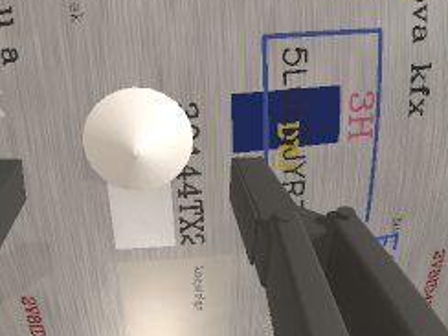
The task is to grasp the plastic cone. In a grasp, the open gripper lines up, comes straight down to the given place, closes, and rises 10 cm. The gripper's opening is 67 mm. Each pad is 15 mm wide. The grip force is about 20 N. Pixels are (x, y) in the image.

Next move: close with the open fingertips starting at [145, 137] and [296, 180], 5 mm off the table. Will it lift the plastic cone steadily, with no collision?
No.
